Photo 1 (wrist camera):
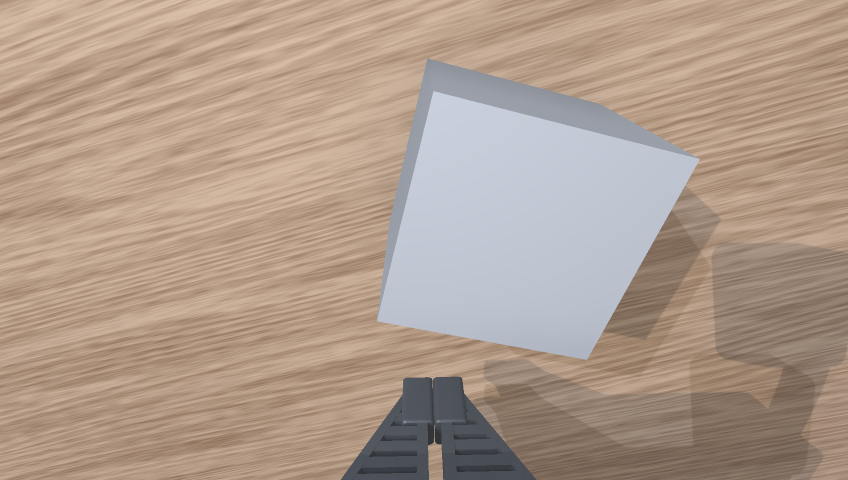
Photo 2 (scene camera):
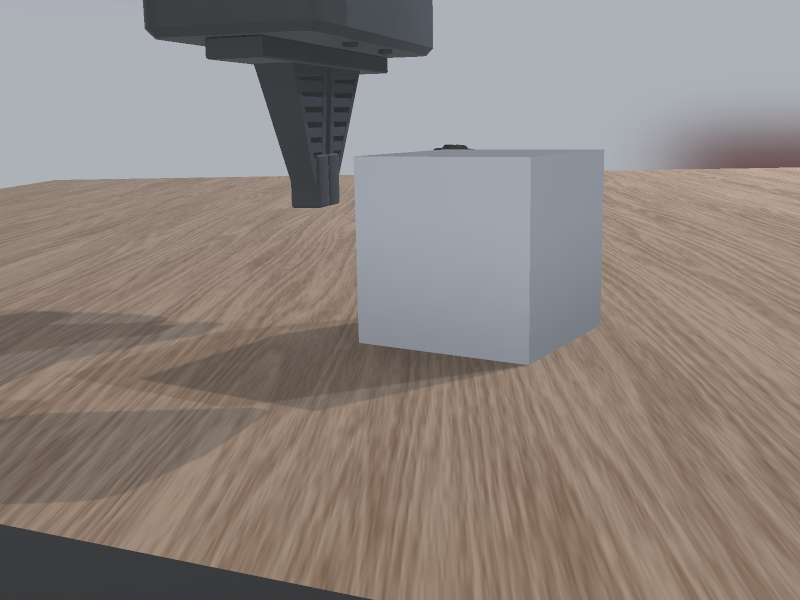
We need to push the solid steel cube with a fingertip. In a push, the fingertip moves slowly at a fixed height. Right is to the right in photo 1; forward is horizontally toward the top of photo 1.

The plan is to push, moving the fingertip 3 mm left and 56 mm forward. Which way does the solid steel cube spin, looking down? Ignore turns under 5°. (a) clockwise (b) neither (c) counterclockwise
a

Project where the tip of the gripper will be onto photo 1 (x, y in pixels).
(421, 233)

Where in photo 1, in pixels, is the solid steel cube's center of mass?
(501, 198)

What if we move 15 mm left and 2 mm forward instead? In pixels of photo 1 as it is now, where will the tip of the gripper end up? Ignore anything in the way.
(385, 383)

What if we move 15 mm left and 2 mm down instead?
(387, 383)

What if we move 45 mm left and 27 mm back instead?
(302, 444)

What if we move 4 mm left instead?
(421, 388)
